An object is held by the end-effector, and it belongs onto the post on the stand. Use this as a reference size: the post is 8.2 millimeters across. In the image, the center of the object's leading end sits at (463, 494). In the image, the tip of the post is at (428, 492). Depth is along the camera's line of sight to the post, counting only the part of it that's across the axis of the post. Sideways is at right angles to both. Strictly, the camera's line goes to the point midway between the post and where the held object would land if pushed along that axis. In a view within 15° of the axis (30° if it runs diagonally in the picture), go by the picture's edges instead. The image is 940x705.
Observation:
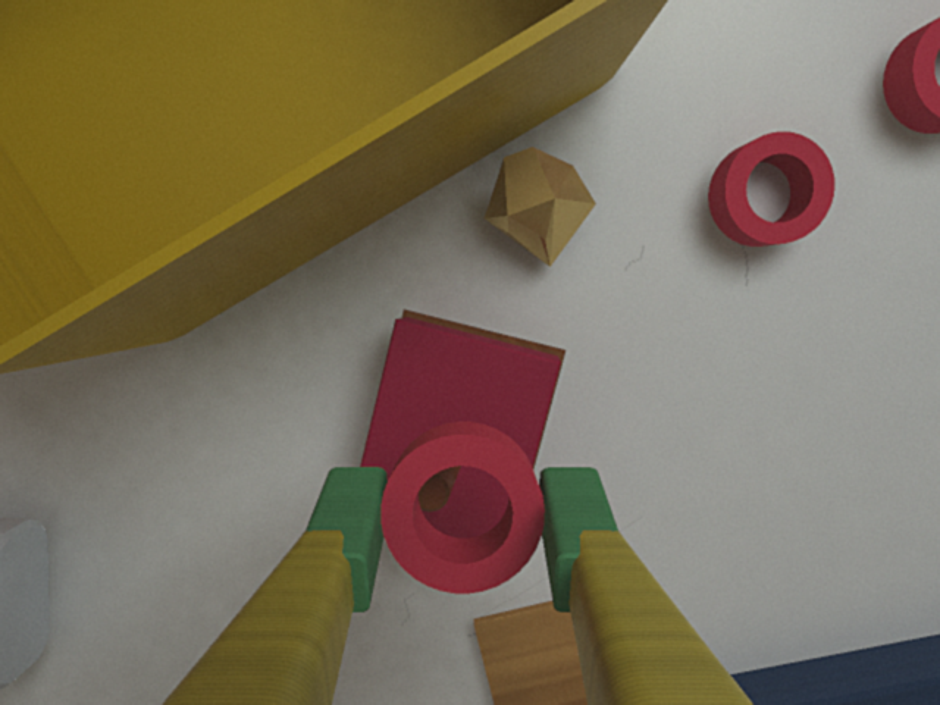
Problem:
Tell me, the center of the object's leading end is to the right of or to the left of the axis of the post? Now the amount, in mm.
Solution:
right, 6 mm
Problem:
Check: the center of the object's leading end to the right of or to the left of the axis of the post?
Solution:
right
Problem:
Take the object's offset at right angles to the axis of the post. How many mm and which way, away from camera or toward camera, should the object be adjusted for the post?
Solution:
3 mm away from the camera.
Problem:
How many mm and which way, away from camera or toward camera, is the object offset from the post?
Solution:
3 mm toward the camera.
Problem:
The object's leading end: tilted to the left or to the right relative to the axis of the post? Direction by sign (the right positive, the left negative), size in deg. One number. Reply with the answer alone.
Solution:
-5
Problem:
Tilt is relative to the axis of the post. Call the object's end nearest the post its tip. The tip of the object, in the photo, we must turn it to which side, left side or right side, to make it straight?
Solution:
right
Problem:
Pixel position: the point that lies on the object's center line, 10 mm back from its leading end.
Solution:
(462, 511)
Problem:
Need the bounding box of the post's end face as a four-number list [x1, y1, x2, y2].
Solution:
[411, 476, 445, 509]
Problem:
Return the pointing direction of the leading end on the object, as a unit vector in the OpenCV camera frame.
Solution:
[0.00, -0.09, 1.00]
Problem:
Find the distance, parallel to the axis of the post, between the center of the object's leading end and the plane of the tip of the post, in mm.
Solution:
2 mm
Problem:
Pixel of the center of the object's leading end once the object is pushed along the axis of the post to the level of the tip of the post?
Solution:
(464, 490)
